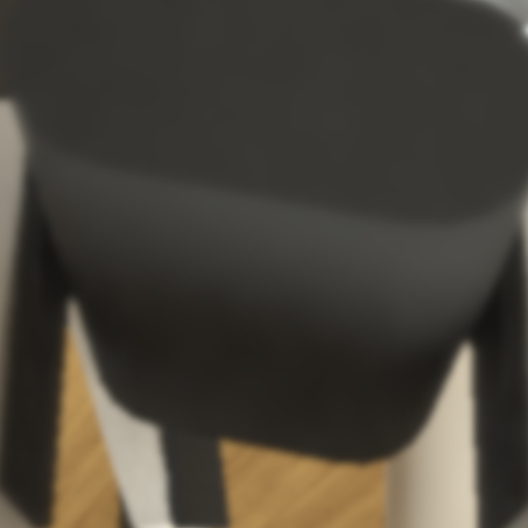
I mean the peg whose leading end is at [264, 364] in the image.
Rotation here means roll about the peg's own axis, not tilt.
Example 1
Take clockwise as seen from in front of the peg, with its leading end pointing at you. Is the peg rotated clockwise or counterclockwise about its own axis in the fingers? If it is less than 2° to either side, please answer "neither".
counterclockwise

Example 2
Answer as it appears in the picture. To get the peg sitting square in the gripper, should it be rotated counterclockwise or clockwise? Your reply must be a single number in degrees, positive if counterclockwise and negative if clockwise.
10
